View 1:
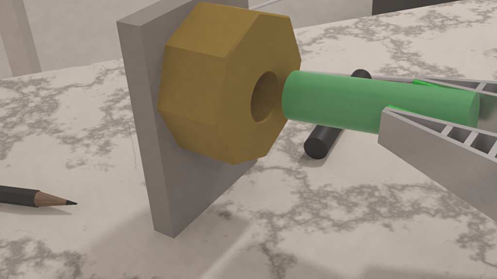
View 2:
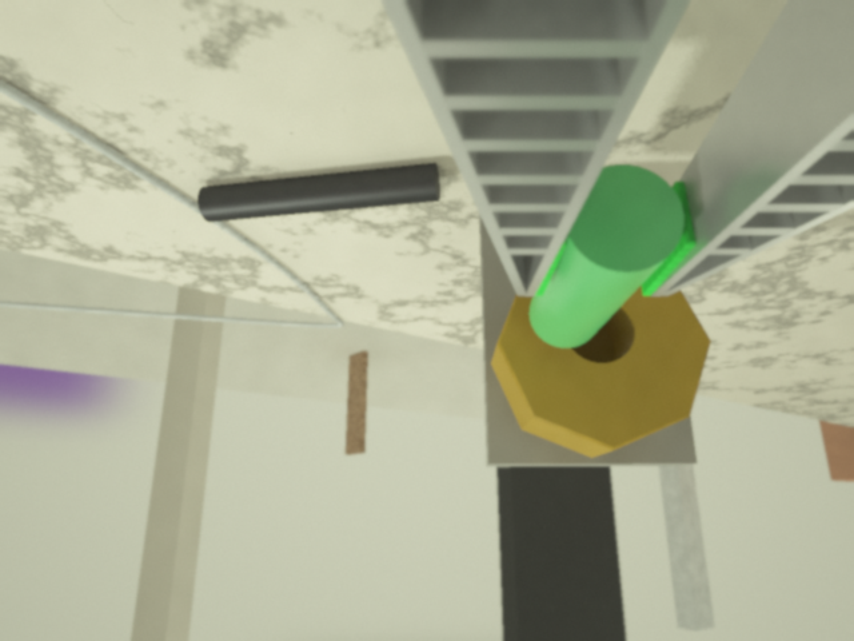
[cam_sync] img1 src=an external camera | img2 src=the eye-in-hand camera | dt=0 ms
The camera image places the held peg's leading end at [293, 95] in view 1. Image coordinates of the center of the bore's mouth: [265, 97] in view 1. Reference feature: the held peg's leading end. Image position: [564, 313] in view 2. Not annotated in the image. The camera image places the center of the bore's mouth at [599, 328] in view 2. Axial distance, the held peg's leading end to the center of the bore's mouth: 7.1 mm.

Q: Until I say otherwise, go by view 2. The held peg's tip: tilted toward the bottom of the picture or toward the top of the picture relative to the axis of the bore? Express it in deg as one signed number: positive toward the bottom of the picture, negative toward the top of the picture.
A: -4

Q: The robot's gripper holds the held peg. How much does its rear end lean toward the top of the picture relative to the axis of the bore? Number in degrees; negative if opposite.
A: -4

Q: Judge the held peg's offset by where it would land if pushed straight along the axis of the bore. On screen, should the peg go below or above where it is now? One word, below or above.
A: below

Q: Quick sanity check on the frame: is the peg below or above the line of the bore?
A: Above

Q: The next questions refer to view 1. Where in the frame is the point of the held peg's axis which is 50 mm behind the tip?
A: [405, 111]

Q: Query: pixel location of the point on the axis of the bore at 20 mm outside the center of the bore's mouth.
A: [306, 107]

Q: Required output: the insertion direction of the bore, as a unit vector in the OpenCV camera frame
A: [-0.84, -0.25, 0.49]

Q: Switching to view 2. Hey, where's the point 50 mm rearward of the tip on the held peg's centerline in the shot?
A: [596, 261]

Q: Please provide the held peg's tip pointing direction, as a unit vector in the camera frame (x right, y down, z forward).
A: [0.08, 0.23, 0.97]

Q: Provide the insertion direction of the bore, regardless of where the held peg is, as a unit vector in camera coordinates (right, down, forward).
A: [0.04, 0.30, 0.95]

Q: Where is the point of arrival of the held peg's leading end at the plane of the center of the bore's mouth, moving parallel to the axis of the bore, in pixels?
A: [560, 320]

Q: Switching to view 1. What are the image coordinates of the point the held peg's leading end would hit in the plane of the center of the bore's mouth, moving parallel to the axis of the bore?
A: [279, 91]

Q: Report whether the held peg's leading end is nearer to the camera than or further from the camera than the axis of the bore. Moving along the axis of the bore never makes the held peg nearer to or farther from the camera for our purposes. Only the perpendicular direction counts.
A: Further

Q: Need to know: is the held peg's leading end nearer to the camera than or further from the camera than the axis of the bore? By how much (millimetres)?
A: Further, 12 mm
